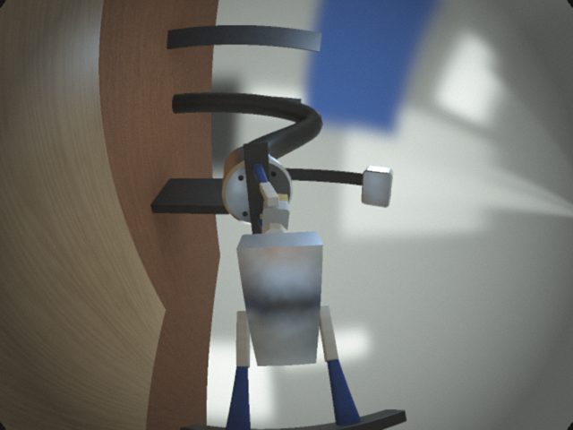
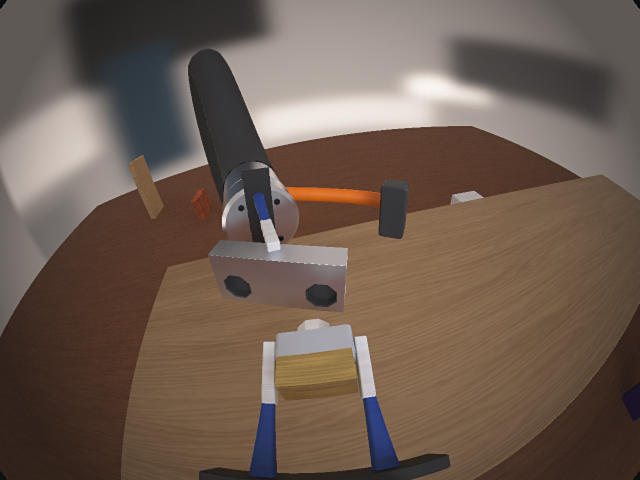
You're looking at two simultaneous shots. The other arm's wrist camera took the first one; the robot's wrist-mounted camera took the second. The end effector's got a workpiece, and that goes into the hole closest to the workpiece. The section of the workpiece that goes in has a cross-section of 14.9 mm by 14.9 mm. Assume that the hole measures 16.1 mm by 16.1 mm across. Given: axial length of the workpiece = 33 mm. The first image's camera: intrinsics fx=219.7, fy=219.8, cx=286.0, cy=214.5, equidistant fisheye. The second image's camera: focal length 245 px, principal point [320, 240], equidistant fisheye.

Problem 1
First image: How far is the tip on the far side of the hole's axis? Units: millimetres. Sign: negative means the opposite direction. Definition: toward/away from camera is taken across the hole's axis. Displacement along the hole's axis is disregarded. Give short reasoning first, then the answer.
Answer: The first image: tip at [274, 239], hole at [270, 258]
The second image: tip at [314, 328], hole at [321, 296]
Let g be the gap along the axis, d the offset away from the first image's camera, and s the offset to the right in the first image
s ≈ 1.6 mm
In the first image it looks 11.1 mm out along the axis: 0.45 g - 0.89 d + 0.02 s = 11.1
In the second image it looks 16.0 mm out along the axis: 0.71 g + 0.18 d - 0.68 s = 16.0
Solving: g = 24.1 mm, d = -0.2 mm
So: -0.2

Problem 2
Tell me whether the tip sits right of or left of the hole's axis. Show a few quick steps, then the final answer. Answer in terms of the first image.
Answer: Tip at [274, 239], hole at [270, 258]
Gap along the axis ≈ 24.1 mm
Pushed straight in, it lands at [273, 258]
Its miss has a component of 3.4 px right
Scale that way ≈ 2.07 px/mm
Offset = 3.4 / 2.07 = 1.6 mm
So: right

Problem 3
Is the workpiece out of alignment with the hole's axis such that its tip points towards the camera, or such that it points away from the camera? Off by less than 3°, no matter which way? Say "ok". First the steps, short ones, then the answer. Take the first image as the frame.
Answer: Tip at [274, 239]
30 mm back along its center line: [274, 215]
If it were straight, that would be at [275, 223]
The difference has a component of 8.2 px towards the camera
At about 1.35 px/mm, that's 8.2 / 1.35 = 6.1 mm
Its tail end leans asin(6.1 / 30) = 12° that way, so its tip points away from the camera
So: away
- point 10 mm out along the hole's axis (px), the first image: [270, 249]
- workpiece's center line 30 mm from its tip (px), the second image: [318, 385]
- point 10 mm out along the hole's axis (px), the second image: [318, 309]
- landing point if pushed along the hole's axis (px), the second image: [321, 294]

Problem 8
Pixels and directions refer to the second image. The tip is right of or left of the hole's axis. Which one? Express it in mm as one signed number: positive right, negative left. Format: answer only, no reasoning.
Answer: -0.2

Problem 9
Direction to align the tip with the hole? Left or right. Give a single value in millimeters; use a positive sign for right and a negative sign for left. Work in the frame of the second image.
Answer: 0.2

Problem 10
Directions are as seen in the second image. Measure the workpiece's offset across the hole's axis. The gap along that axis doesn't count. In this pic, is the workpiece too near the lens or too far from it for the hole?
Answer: Too near

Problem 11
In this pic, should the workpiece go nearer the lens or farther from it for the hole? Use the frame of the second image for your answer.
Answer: Farther
